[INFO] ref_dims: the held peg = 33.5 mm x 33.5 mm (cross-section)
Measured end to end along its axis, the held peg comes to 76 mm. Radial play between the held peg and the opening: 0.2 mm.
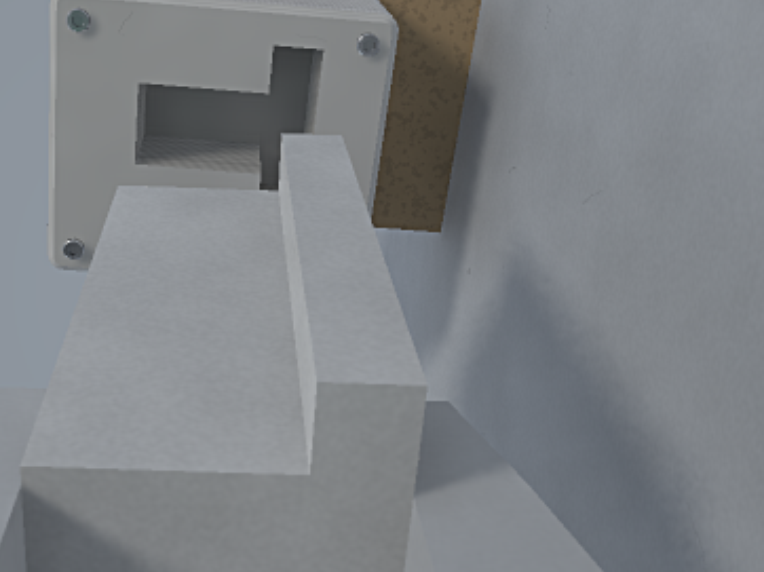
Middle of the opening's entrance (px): [225, 131]
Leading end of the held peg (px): [226, 236]
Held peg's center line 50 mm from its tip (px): [220, 398]
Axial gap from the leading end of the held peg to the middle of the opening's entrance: 40.9 mm
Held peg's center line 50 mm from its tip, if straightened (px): [220, 398]
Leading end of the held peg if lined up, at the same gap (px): [221, 201]
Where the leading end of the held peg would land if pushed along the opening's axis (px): [228, 160]
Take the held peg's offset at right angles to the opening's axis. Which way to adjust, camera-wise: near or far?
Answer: Near.
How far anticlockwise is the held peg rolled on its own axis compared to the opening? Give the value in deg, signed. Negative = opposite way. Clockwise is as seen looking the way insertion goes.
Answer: 3
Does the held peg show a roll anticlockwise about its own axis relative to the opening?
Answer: Yes
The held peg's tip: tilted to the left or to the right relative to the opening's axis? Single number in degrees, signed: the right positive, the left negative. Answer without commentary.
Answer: 0
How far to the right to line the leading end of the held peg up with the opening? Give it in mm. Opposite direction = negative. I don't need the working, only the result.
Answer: -1.0
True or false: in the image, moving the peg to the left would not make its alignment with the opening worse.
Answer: True
